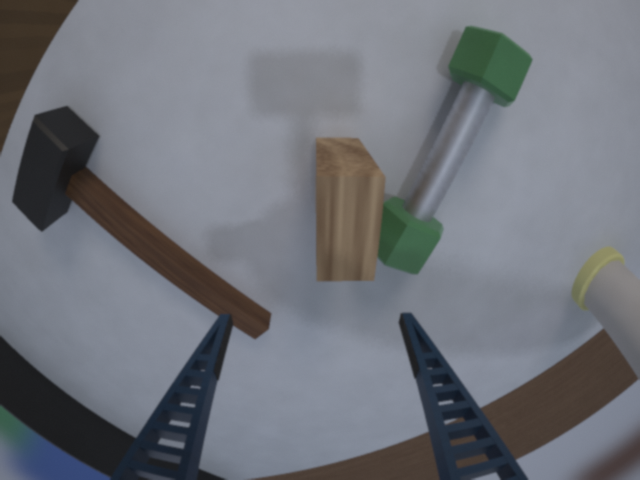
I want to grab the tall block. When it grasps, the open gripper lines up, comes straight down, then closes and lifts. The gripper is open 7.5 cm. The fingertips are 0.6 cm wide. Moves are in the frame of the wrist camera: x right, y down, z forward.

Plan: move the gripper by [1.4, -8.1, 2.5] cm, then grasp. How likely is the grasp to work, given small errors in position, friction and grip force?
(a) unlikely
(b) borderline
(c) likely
b
